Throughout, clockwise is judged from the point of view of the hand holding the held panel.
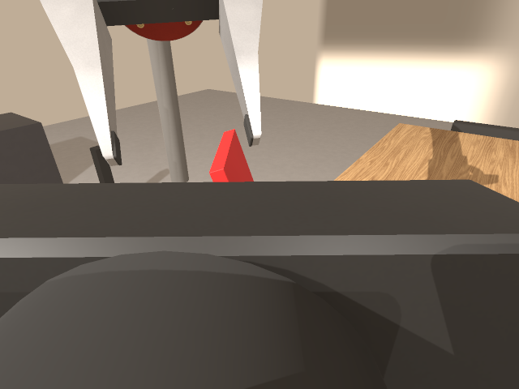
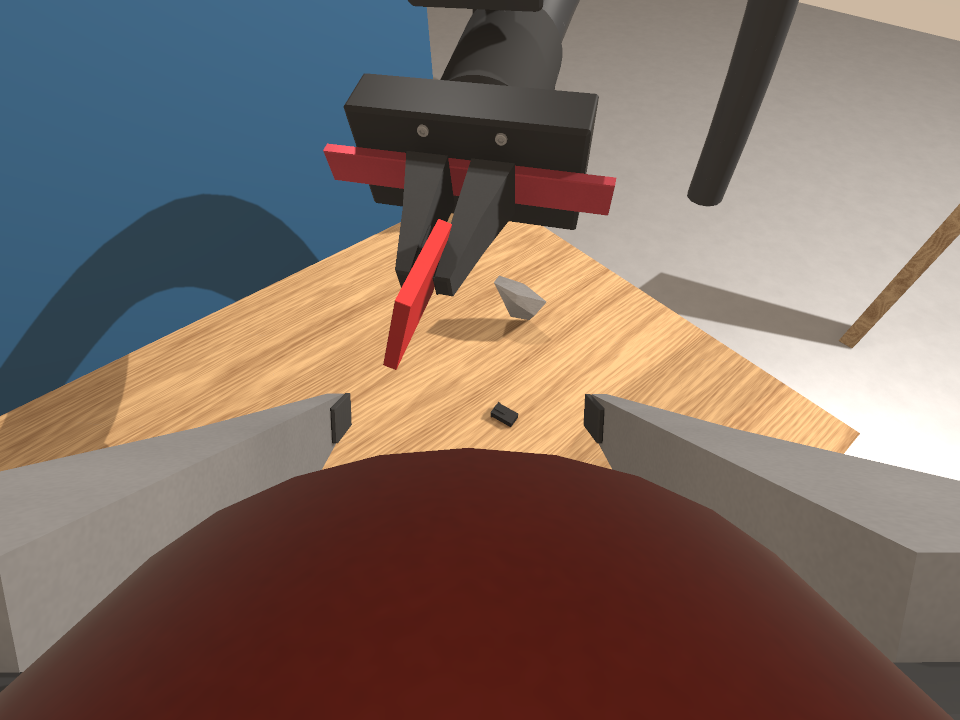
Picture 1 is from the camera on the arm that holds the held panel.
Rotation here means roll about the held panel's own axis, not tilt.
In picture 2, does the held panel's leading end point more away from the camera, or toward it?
Toward
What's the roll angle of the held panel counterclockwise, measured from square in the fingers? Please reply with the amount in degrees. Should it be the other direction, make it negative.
17
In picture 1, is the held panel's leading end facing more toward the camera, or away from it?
Away
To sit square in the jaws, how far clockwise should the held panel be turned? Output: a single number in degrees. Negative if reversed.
17
